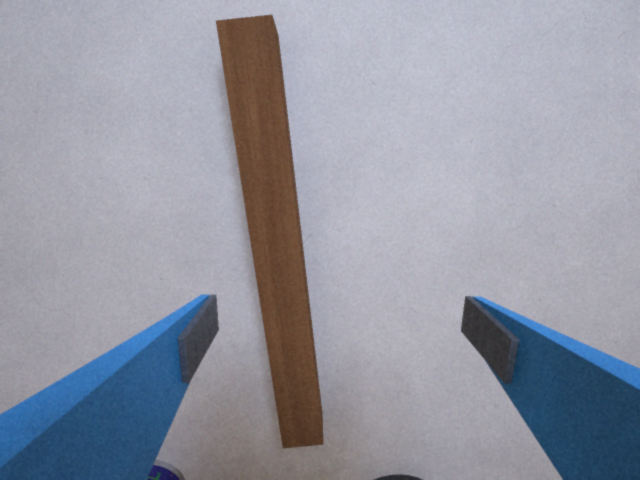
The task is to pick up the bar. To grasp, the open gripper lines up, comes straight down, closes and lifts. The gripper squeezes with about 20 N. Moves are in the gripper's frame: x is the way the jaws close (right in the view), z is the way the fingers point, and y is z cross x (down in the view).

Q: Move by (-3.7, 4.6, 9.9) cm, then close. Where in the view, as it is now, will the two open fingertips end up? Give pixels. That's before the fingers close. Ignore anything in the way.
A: (209, 306) and (339, 307)

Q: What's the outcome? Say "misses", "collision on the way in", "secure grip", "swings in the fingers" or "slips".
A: secure grip
